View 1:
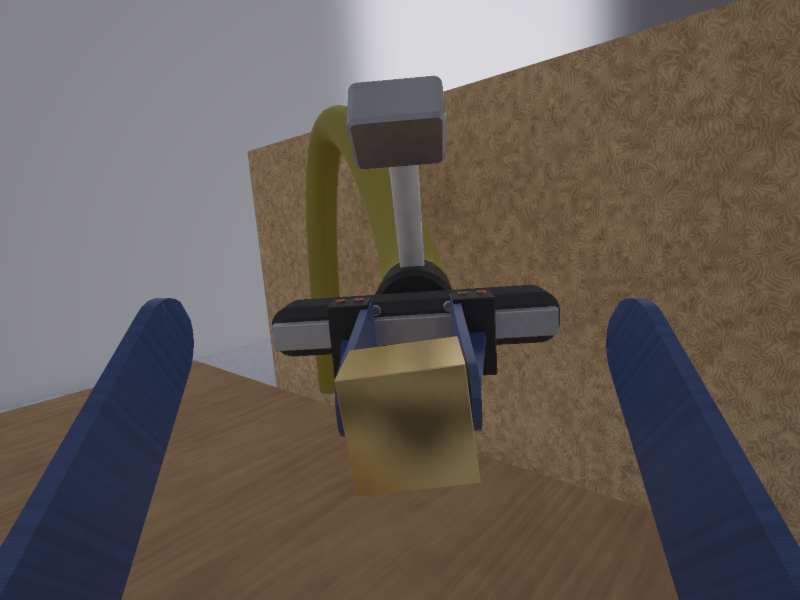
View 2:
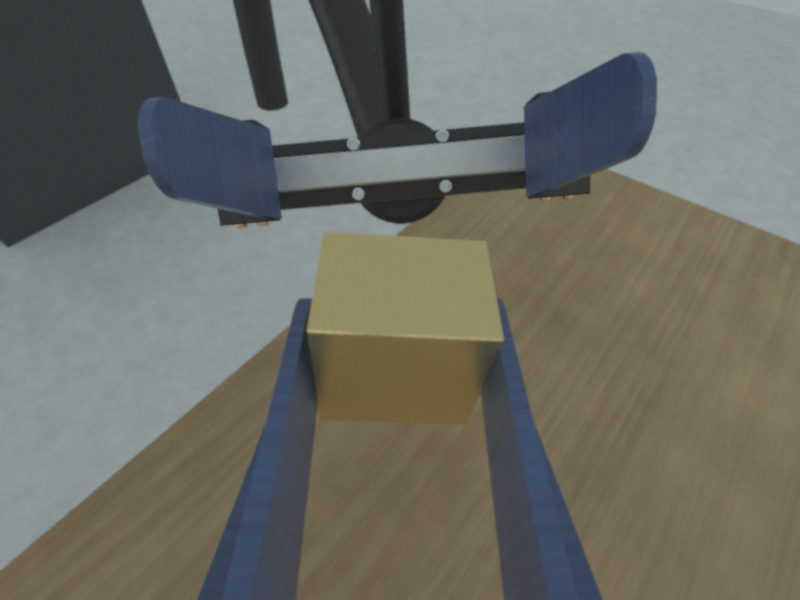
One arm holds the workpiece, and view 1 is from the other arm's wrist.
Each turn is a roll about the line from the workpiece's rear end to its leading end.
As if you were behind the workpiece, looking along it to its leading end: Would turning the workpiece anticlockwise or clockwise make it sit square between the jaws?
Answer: anticlockwise
